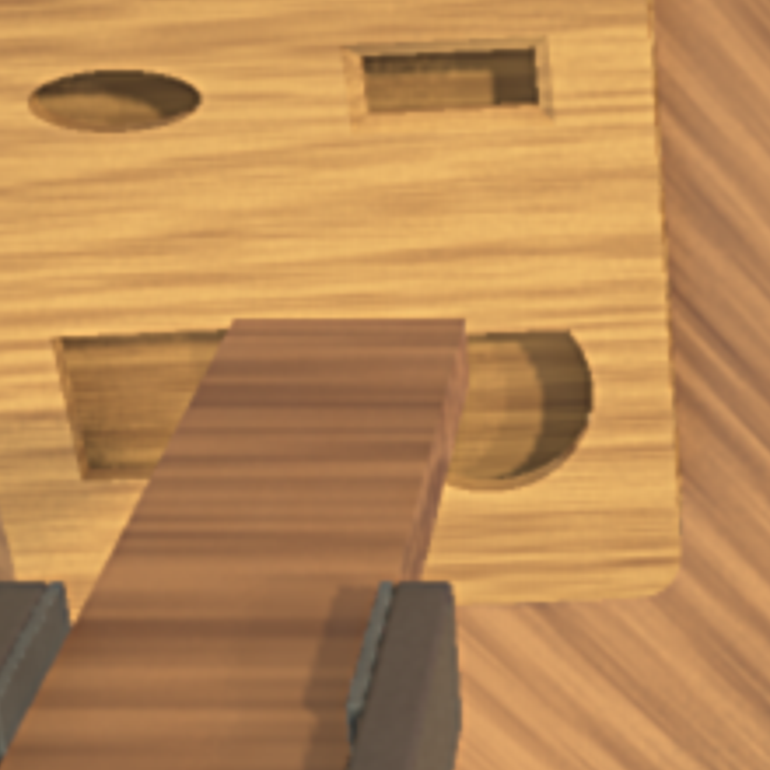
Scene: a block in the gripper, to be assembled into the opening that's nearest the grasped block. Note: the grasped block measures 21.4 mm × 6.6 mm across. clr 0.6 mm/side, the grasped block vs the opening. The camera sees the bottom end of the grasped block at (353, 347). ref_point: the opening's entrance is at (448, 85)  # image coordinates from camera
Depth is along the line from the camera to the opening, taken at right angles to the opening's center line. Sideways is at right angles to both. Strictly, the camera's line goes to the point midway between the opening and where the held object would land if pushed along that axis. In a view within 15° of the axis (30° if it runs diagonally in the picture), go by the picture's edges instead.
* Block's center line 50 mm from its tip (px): (250, 620)
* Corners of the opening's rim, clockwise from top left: (357, 60), (533, 52), (538, 111), (365, 119)
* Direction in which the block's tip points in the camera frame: [0.00, -0.48, 0.88]
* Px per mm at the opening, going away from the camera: 7.5
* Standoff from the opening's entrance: 82.5 mm
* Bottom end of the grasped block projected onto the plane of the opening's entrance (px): (449, 94)

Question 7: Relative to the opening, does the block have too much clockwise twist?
Yes.

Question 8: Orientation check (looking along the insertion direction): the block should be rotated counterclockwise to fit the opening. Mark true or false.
True

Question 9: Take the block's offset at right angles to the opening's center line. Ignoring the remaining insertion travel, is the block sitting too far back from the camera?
Yes.

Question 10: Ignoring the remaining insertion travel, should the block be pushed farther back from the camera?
No.

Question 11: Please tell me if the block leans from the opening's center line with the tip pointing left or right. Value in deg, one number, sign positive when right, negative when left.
0

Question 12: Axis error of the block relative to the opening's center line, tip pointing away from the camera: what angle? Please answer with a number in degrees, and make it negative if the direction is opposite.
0
